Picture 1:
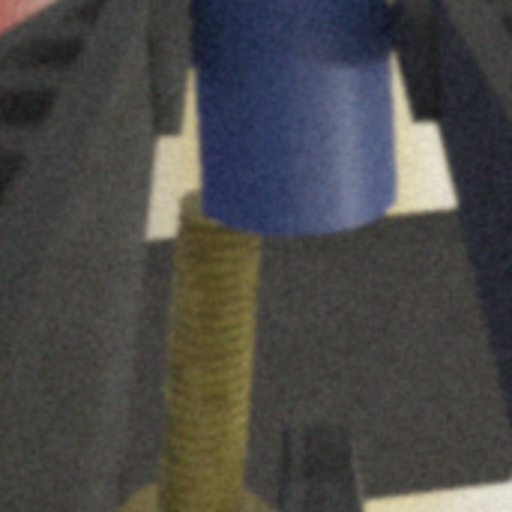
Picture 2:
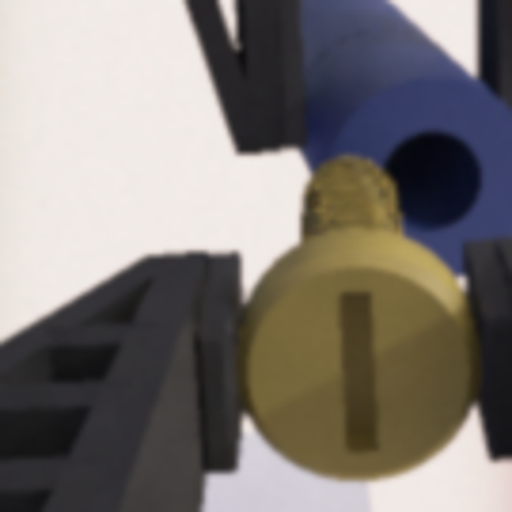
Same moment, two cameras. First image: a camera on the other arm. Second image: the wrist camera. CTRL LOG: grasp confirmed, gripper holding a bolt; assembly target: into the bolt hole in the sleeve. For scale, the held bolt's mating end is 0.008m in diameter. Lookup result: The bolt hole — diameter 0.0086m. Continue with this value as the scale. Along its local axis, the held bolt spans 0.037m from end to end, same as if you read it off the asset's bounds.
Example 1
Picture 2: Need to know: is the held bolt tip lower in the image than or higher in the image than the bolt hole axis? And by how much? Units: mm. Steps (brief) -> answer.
Tip at (348, 200), bolt hole at (431, 181)
Gap along the axis ≈ 0.6 mm
Pushed straight in, it lands at (347, 198)
Its miss has a component of 14.6 px down in the image
Scale that way ≈ 11.63 px/mm
Offset = 14.6 / 11.63 = 1.3 mm
Answer: lower, 1.3 mm
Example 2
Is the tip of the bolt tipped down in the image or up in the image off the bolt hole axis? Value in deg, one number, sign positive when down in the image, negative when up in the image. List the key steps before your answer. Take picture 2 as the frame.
Tip at (348, 200)
30 mm back along its center line: (356, 332)
If it were straight, that would be at (415, 325)
The difference has a component of 6.1 px down in the image
At about 14.61 px/mm, that's 6.1 / 14.61 = 0.4 mm
Its tail end leans asin(0.4 / 30) = 1° that way, so its tip points up in the image
Answer: -1
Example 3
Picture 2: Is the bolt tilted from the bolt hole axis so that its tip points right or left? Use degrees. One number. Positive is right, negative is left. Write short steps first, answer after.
Tip at (348, 200)
30 mm back along its center line: (356, 332)
If it were straight, that would be at (415, 325)
The difference has a component of 58.3 px left
At about 15.14 px/mm, that's 58.3 / 15.14 = 3.9 mm
Its tail end leans asin(3.9 / 30) = 7° that way, so its tip points right
Answer: 7
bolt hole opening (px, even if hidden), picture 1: (299, 194)
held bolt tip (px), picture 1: (221, 201)
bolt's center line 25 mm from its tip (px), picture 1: (202, 459)
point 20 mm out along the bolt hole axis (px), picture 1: (311, 405)
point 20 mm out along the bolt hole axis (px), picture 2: (485, 253)
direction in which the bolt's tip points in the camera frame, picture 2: [0.00, -0.19, 0.98]
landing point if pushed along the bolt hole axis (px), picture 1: (220, 195)
